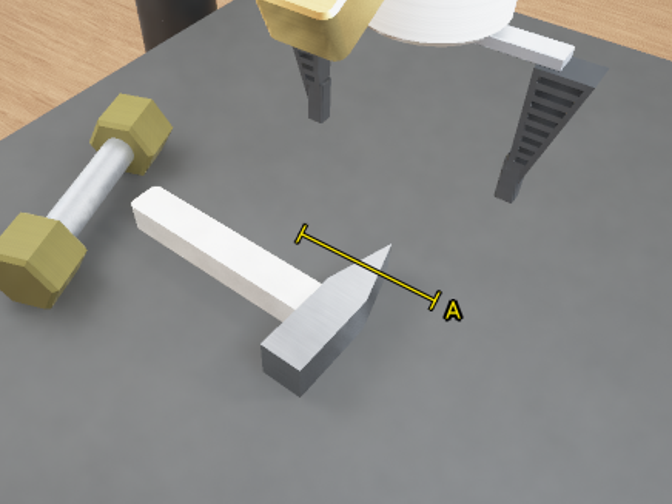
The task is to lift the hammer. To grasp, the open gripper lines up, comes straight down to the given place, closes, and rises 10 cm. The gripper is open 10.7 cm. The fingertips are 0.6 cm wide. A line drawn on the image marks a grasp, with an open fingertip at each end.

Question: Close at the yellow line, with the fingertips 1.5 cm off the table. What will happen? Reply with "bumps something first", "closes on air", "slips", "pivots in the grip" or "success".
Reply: pivots in the grip
